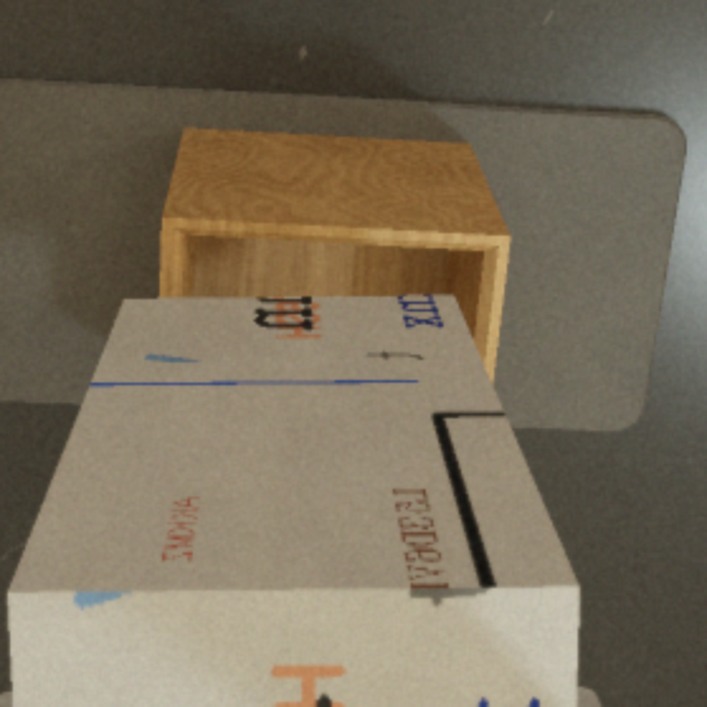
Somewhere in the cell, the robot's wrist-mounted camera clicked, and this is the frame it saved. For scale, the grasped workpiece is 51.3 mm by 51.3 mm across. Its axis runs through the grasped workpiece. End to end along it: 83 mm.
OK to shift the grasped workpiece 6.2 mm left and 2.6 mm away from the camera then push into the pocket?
No. That move goes the wrong way. Tilt the grasped workpiece's tail end 8° away from the camera, pivoting on its tip. Turn it 4° clockwise, as seen from its tail end. Move the grasped workpiece 6.2 mm right and 2.6 mm away from the camera. Then slide it straight in.
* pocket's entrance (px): (324, 382)
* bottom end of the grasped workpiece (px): (290, 452)
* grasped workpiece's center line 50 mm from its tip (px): (293, 637)
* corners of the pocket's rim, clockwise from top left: (183, 239), (486, 255), (456, 514), (173, 500)
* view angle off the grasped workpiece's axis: 25°
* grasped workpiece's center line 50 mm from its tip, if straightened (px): (292, 686)
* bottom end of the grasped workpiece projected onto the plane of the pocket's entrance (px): (290, 370)
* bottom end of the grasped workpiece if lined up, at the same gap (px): (329, 465)
